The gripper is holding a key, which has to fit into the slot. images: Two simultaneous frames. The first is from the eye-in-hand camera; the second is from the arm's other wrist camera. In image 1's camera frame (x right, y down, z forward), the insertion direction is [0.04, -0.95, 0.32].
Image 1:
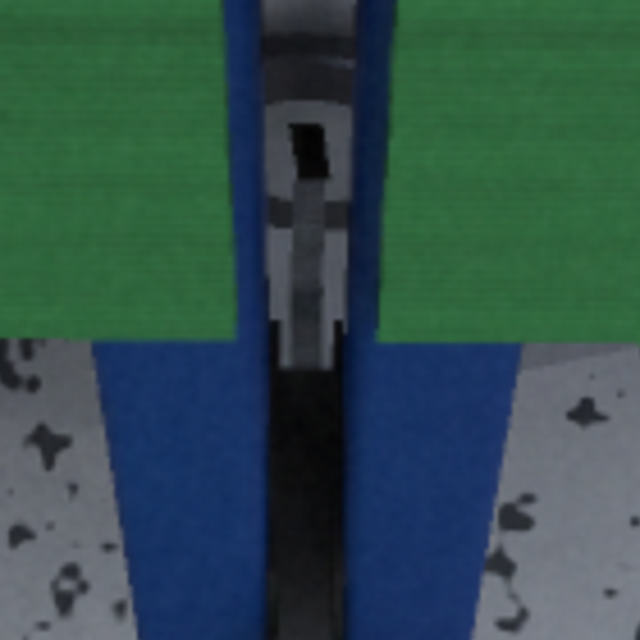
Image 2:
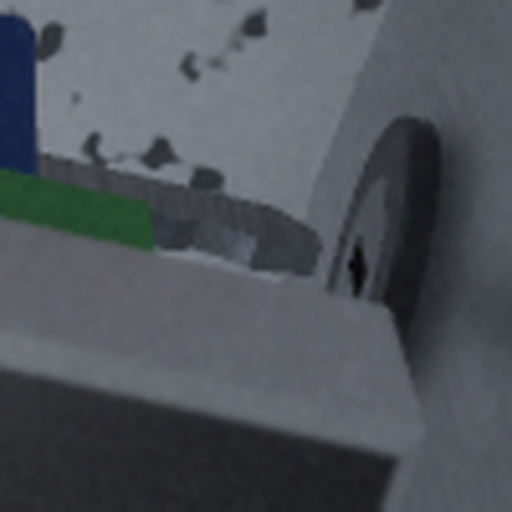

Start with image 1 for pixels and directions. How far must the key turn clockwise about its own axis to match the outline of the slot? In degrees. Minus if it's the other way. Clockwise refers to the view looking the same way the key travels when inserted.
-6
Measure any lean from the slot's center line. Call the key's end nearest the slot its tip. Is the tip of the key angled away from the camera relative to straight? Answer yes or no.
yes
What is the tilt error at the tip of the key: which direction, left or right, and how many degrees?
Left, 2°
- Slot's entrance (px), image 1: (310, 152)
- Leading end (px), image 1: (307, 189)
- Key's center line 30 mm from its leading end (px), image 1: (305, 535)
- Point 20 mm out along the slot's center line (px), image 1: (298, 386)
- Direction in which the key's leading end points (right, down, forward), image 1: [0.00, -0.92, 0.40]
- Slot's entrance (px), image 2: (358, 268)
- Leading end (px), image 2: (315, 254)
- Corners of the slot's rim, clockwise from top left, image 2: (359, 232), (368, 272), (357, 306), (348, 265)
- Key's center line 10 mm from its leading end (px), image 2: (181, 223)
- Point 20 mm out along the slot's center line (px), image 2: (91, 185)
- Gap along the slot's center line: 3.2 mm
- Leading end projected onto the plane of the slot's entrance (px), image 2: (358, 268)
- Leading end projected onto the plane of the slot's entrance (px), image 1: (309, 152)
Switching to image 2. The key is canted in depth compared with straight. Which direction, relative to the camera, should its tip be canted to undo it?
Toward the camera
